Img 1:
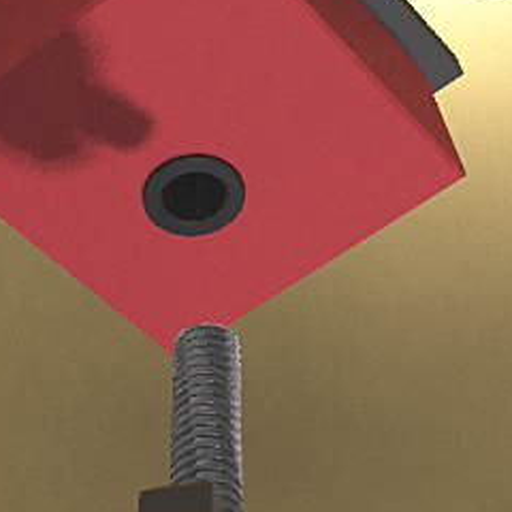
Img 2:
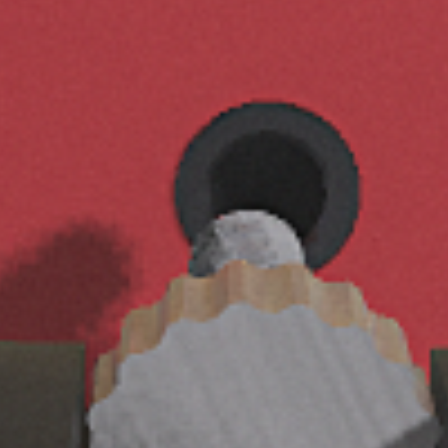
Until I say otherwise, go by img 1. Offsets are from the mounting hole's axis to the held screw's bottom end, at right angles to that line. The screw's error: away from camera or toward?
Toward the camera.
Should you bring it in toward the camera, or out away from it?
Out away from it
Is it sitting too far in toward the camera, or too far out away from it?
Too far in toward the camera
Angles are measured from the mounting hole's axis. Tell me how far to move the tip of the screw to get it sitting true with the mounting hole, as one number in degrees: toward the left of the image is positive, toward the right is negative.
5°
